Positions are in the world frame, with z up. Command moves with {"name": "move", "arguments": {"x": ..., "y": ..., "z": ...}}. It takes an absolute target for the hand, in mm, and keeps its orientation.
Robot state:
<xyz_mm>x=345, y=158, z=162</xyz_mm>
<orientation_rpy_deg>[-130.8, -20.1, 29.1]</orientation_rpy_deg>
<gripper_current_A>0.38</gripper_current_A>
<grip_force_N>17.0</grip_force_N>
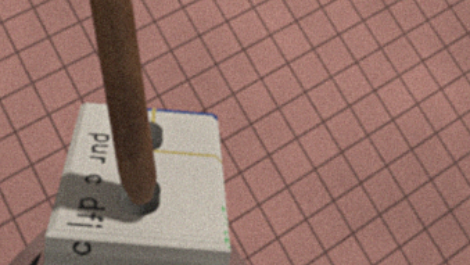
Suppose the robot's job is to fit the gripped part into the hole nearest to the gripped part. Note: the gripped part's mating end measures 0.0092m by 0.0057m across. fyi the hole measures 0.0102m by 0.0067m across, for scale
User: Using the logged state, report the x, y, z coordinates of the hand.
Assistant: x=345, y=158, z=162
